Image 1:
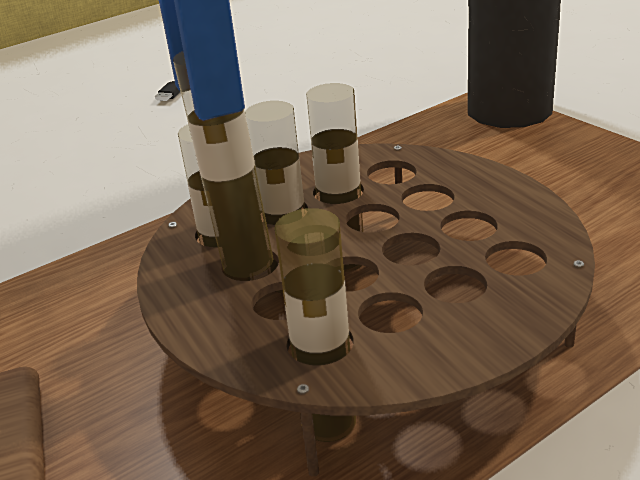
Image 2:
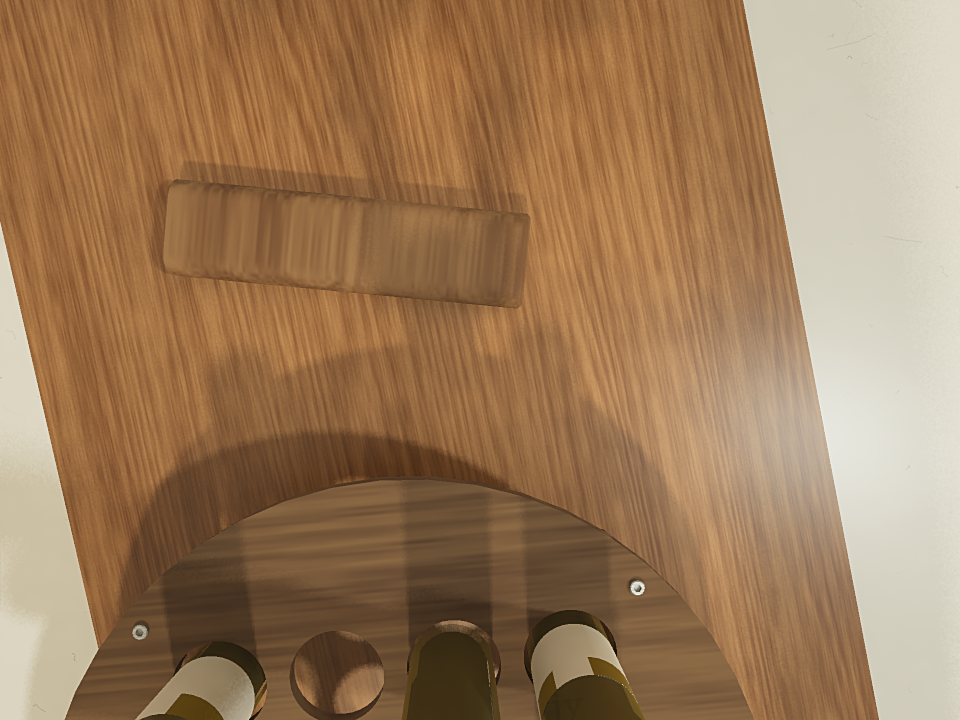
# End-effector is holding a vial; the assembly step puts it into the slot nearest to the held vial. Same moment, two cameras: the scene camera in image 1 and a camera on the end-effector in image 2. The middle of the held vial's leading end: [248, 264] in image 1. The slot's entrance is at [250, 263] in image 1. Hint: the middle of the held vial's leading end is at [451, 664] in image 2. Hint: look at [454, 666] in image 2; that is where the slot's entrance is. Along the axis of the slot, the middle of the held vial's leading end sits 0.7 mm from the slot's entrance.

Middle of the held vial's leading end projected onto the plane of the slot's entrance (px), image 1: [248, 265]
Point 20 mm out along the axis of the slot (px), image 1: [244, 232]

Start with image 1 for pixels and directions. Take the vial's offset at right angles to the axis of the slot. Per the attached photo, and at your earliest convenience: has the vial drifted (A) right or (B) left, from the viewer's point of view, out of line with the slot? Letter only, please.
B

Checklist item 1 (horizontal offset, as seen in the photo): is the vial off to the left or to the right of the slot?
Left
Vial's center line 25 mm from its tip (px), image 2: [451, 709]

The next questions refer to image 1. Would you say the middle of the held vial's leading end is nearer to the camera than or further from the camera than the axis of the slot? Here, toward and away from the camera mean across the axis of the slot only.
Nearer

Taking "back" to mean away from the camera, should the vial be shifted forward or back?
back
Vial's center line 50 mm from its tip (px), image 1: [230, 180]
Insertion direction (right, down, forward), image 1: [0.08, 0.83, 0.55]
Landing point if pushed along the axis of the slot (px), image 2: [451, 663]

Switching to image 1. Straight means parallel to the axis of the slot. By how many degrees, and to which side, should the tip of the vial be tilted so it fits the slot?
2° to the left

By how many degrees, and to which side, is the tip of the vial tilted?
2° to the right
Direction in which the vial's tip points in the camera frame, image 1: [0.13, 0.83, 0.54]
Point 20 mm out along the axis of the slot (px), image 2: [452, 704]

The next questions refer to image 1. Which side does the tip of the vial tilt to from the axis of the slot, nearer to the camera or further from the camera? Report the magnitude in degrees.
Nearer, 1 deg

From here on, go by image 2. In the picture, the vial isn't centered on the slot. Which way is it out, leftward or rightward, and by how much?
Leftward, 0.8 mm

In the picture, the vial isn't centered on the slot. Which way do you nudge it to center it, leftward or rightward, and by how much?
Rightward, 0.8 mm
